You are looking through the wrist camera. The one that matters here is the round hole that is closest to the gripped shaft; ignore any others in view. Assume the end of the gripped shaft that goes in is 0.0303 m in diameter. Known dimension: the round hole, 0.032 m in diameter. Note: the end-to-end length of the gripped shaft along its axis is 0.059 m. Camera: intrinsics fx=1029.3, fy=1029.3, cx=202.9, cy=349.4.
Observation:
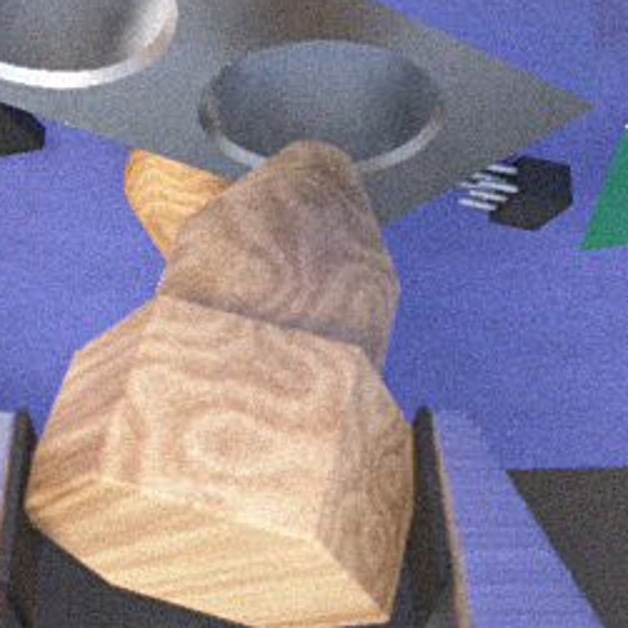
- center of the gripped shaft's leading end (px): (317, 168)
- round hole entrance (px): (319, 116)
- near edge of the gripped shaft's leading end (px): (319, 141)
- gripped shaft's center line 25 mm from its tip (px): (272, 315)
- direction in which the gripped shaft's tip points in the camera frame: [0.28, -0.84, 0.46]
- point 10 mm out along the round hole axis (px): (318, 179)
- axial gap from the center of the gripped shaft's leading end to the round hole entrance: 7.5 mm
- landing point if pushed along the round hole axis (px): (318, 121)
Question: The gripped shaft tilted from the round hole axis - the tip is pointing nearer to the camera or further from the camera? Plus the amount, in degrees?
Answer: 10 deg further
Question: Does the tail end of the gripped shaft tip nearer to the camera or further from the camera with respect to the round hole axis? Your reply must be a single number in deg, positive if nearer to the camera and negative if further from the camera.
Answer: 10
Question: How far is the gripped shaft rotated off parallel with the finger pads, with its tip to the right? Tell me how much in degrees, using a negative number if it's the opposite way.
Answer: 16
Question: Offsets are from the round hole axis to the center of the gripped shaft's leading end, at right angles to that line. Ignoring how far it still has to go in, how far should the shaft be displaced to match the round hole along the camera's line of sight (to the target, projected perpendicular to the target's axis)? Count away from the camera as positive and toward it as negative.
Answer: -1.2 mm
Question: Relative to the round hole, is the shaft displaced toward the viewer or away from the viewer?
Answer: Away from the viewer
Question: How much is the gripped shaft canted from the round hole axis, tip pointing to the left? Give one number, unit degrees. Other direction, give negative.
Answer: -12
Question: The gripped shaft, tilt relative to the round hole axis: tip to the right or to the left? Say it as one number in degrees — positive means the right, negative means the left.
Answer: 12
